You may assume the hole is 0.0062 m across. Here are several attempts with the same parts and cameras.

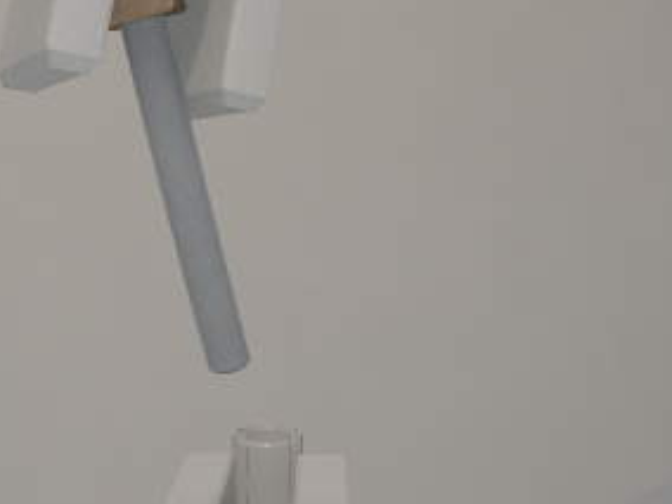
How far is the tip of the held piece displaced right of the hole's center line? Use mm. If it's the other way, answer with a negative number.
-4.9

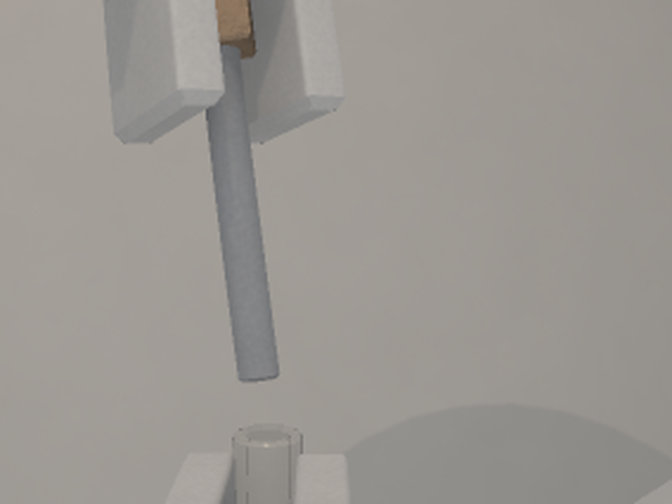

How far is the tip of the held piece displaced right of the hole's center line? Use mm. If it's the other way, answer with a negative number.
-1.0

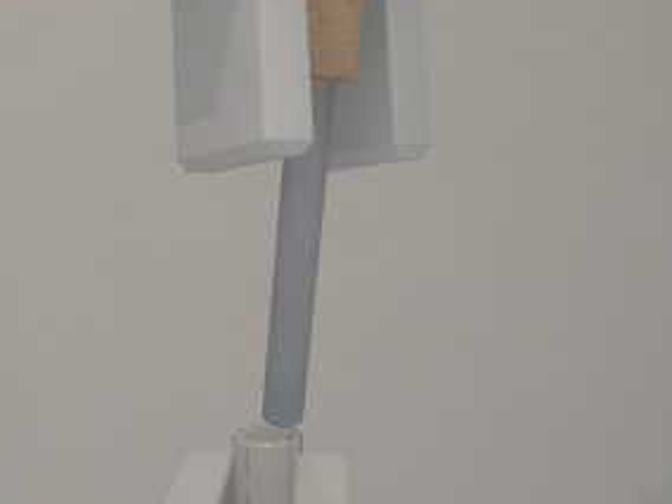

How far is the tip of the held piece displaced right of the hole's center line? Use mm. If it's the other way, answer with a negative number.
2.1

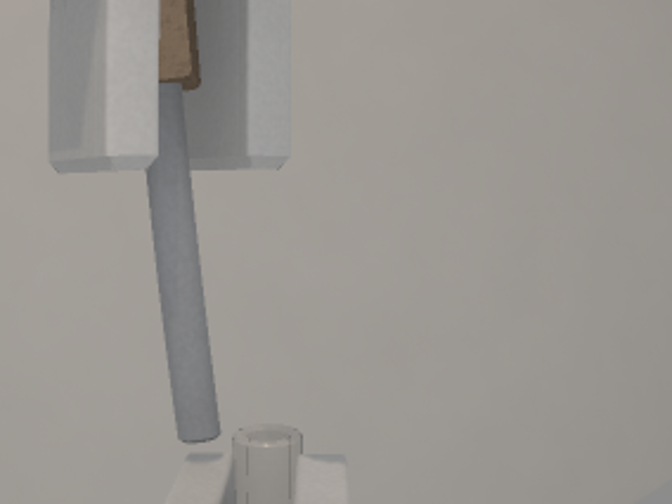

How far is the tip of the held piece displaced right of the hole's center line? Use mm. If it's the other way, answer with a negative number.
-9.3

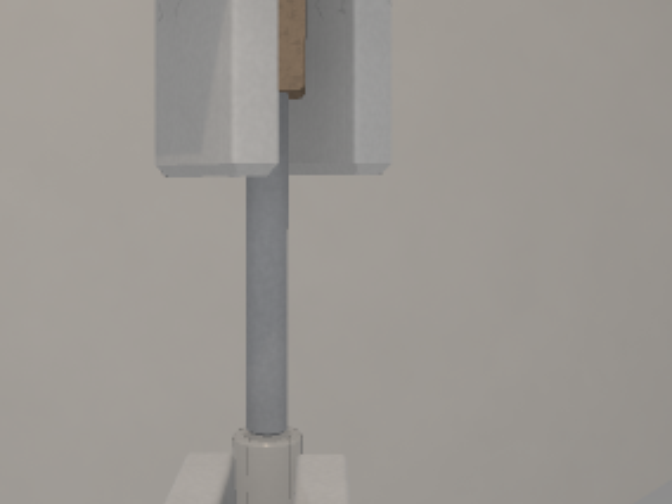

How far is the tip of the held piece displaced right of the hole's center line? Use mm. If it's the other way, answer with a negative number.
0.0

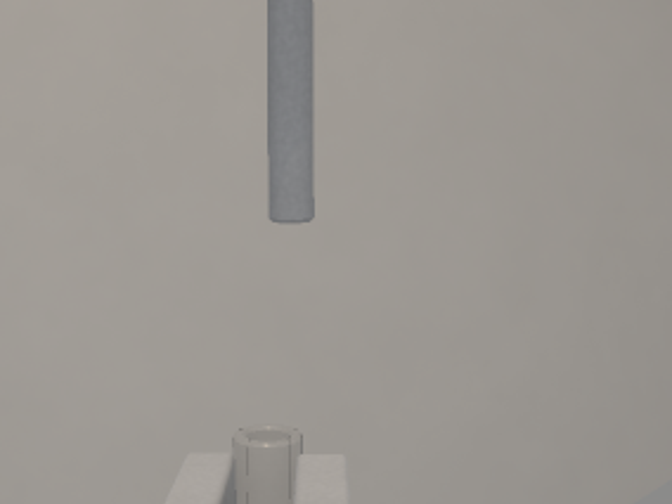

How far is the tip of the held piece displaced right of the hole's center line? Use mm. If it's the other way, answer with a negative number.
3.5

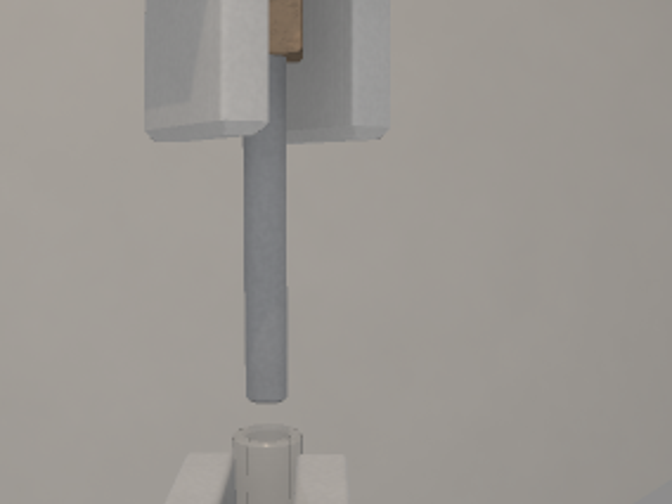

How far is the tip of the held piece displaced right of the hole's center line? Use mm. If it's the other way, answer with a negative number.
0.0
